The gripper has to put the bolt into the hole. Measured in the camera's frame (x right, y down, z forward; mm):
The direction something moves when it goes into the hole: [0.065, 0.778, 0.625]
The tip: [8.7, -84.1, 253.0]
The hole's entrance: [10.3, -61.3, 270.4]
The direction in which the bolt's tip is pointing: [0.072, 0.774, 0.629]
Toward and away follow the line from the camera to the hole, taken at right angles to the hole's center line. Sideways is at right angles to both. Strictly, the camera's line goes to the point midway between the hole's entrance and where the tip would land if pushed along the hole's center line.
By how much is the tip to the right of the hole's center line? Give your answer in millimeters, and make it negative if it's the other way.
0.3

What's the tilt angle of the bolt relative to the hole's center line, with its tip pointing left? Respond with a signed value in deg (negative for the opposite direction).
0

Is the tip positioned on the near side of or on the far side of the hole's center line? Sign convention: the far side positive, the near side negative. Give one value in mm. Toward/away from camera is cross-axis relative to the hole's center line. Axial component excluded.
0.7

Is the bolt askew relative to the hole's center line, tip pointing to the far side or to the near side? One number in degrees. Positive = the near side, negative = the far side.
0
